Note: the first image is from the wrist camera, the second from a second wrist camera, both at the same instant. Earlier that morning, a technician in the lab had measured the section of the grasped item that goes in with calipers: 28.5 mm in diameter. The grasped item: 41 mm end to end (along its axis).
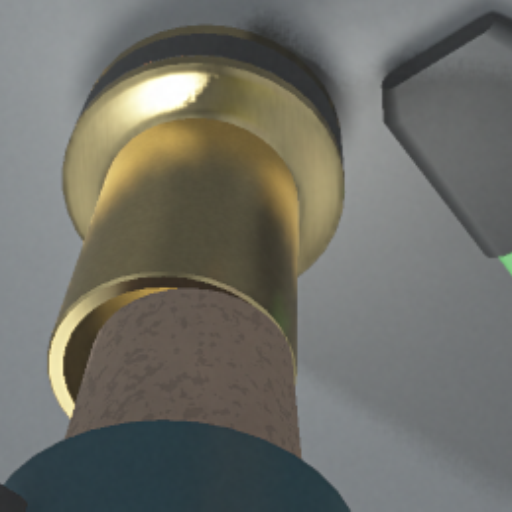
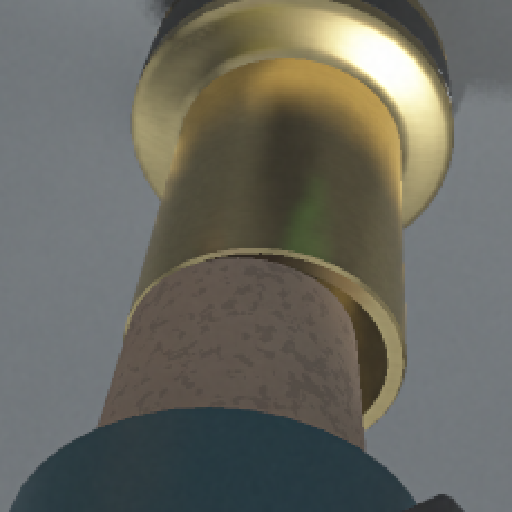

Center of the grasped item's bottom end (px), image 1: (192, 367)
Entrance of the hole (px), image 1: (171, 375)
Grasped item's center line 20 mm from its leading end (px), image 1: (178, 500)
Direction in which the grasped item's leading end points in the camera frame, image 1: [0.01, -0.44, 0.90]
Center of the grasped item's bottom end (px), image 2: (242, 347)
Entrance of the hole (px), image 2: (264, 360)
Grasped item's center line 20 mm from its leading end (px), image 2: (225, 498)
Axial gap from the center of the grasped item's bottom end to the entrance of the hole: 1.6 mm
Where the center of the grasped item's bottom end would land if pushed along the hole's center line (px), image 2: (243, 337)
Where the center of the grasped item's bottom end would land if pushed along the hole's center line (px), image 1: (193, 359)
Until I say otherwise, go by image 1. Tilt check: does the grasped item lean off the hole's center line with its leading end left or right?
Left
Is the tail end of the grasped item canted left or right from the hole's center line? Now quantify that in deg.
Right, 2°
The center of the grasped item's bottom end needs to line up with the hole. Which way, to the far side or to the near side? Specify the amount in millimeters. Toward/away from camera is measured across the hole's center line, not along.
Far side, 3.4 mm
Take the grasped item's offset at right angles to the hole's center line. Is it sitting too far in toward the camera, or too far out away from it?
Too far in toward the camera
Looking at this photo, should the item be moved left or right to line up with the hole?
It should be moved left.
